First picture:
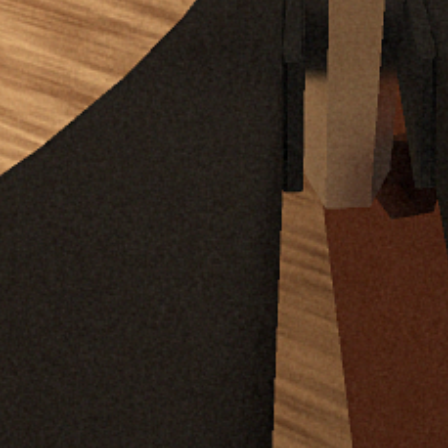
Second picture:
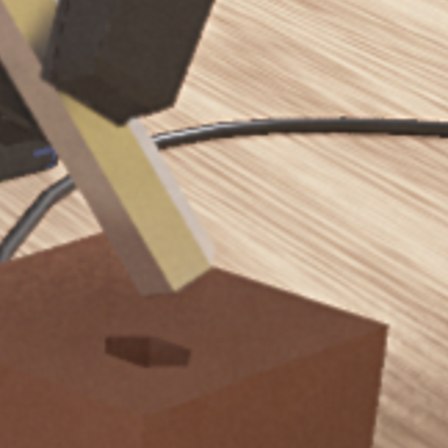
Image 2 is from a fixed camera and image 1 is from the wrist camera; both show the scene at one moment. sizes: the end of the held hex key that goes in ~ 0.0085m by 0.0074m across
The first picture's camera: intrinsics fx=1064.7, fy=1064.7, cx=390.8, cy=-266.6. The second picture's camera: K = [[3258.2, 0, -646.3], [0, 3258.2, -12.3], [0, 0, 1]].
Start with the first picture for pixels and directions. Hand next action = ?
Swing the held hex key's back end 27 degrees down in the image and 23 degrees away from the camera, pivoting on its tip. Roll it 2 degrees counterclockwise, as seen from its back end. Shift the held hex key 3.1 mm toward the camera. Then push it straight in.
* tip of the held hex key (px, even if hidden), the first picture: (346, 173)
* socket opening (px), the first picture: (406, 174)
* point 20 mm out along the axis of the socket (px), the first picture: (329, 170)
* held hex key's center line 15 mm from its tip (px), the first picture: (350, 91)
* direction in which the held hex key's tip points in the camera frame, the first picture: [-0.05, 0.76, 0.65]
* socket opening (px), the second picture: (146, 351)
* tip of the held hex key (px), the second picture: (181, 276)
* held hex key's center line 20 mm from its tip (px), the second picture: (77, 101)
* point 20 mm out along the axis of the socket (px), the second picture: (170, 154)
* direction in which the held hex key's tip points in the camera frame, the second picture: [0.53, 0.84, 0.15]
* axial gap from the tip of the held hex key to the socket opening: 8.7 mm
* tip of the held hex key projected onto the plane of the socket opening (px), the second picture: (170, 361)
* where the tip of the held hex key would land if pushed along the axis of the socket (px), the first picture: (378, 175)
